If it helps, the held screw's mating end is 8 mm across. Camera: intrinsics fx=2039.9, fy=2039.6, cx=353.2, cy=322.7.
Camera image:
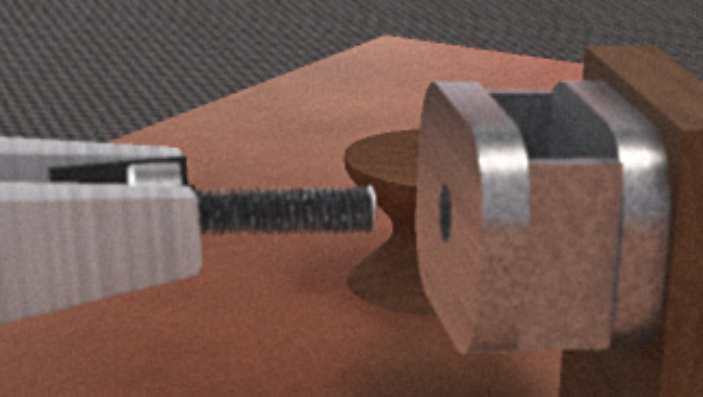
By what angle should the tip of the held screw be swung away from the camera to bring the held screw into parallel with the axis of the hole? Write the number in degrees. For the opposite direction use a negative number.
0
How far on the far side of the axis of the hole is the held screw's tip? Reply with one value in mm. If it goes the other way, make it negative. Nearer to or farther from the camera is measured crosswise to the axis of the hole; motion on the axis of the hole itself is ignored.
-0.2
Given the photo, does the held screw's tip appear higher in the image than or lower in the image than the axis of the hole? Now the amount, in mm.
0.7 mm higher
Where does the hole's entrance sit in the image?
x=445, y=213
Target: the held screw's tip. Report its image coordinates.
x=372, y=210
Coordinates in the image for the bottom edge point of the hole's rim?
x=445, y=243
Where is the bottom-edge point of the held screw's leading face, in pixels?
x=372, y=234
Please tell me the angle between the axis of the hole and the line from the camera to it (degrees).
78
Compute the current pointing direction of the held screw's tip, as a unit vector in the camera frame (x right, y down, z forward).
[0.99, -0.02, 0.16]
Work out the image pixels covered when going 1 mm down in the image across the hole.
6.3
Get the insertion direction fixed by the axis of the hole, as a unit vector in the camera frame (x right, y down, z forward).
[0.99, -0.02, 0.16]
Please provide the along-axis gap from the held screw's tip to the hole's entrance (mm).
11.8
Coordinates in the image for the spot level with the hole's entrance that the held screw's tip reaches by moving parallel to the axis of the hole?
x=445, y=209
